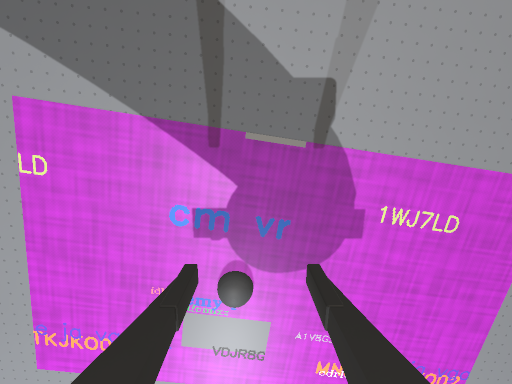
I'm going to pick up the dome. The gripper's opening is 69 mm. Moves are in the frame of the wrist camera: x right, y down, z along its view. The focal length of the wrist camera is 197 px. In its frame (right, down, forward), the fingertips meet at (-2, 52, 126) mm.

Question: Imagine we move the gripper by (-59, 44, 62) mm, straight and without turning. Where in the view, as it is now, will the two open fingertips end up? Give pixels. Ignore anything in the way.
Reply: (155, 293) and (228, 293)

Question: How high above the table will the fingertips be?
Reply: 4 mm

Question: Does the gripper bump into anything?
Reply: Yes

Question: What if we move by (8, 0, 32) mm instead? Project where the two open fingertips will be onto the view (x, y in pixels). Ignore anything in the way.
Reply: (220, 257) and (306, 257)

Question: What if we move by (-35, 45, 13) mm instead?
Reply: (154, 330) and (252, 329)
